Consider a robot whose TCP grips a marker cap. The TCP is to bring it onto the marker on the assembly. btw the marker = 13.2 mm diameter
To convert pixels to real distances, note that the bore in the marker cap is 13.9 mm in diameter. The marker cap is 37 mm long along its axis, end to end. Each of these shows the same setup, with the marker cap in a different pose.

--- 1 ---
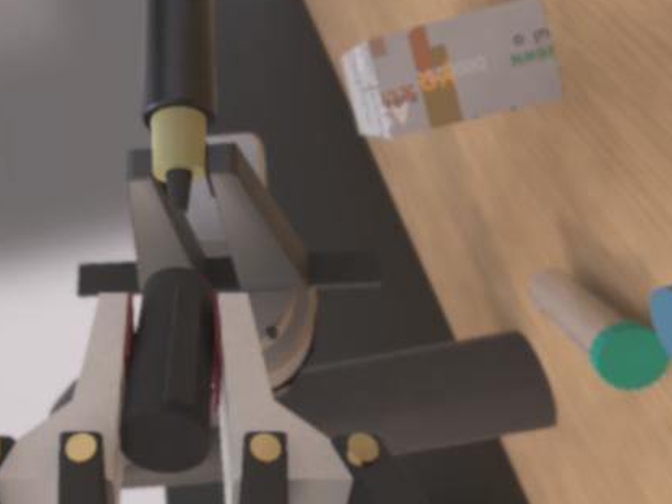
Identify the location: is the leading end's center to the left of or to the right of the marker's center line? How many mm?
0 mm

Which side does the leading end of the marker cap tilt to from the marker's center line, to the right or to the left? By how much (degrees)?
Right, 4.0 degrees

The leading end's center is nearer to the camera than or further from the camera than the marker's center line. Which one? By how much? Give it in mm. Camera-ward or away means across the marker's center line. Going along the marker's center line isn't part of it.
Further, 5 mm

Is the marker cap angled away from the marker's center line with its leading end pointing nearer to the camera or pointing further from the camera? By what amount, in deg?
Further, 34.6 degrees

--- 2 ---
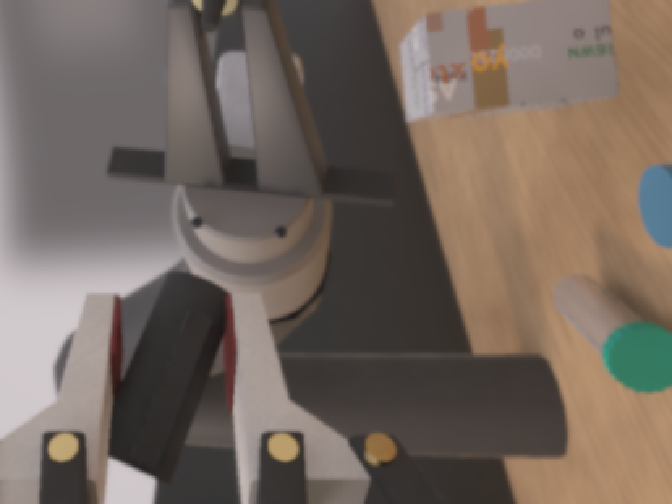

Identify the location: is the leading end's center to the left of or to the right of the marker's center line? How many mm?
Right, 9 mm

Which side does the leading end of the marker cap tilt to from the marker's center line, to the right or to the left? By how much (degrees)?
Right, 11.5 degrees

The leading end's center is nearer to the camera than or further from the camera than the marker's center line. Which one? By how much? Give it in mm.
Further, 8 mm

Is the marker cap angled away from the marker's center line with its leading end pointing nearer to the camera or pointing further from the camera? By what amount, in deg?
0.0 degrees
